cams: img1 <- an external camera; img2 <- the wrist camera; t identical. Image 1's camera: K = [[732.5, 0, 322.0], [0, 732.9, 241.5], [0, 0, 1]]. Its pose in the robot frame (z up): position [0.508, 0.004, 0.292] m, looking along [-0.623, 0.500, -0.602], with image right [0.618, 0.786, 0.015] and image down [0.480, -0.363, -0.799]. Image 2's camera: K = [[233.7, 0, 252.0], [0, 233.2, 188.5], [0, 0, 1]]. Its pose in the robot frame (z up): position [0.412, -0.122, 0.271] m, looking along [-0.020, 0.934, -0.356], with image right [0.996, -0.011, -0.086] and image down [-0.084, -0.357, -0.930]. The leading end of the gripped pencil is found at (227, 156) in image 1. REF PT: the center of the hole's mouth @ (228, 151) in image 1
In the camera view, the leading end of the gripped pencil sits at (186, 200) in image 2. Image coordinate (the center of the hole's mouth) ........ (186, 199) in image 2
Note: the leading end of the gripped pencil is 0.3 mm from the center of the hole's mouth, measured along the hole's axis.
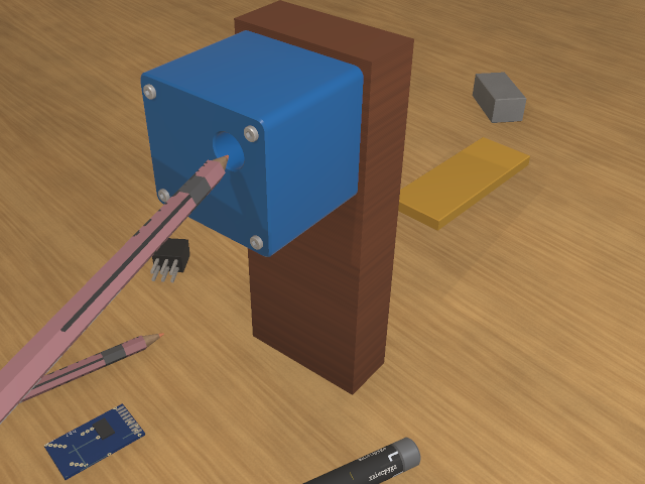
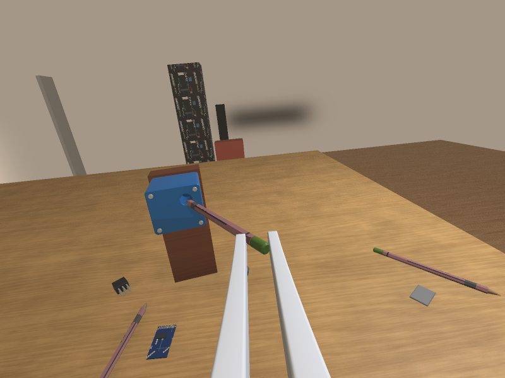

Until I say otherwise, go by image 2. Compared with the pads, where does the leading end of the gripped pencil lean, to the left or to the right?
Left
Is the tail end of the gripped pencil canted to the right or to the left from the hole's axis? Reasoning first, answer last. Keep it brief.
Leading end at (186, 200)
50 mm back along its center line: (206, 212)
If it were straight, that would be at (185, 222)
The difference has a component of 20.0 px to the right
At about 1.18 px/mm, that's 20.0 / 1.18 = 16.9 mm
Its tail end leans asin(16.9 / 50) = 20° that way, so its leading end points to the left
Final answer: Right
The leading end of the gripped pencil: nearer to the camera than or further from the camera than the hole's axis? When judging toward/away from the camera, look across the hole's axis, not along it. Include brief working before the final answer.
Image 2: leading end at (186, 200), hole at (186, 199)
Image 1: leading end at (227, 156), hole at (228, 151)
Let g be the gap along the axis, d the offset away from image 2's camera, and s the offset to the right in image 2
s ≈ 0.2 mm
In image 2 it looks 1.4 mm out along the axis: 0.37 g + 0.93 d = 1.4
In image 1 it looks 0.8 mm out along the axis: 0.8 g + 0.46 d - 0.39 s = 0.8
Solving: g = 0.3 mm, d = 1.4 mm
Final answer: Further
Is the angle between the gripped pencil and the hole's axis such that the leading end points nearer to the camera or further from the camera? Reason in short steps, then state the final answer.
Leading end at (186, 200)
50 mm back along its center line: (206, 212)
If it were straight, that would be at (185, 222)
The difference has a component of 7.8 px nearer to the camera
At about 1.04 px/mm, that's 7.8 / 1.04 = 7.5 mm
Its tail end leans asin(7.5 / 50) = 9° that way, so its leading end points further from the camera
Final answer: Further
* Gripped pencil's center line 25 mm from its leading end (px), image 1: (193, 192)
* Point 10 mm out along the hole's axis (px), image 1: (204, 164)
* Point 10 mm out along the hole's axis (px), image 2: (186, 203)
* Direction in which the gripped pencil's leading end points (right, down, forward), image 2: [-0.57, -0.17, 0.80]
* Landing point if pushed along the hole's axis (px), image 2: (186, 200)
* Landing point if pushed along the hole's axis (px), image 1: (228, 155)
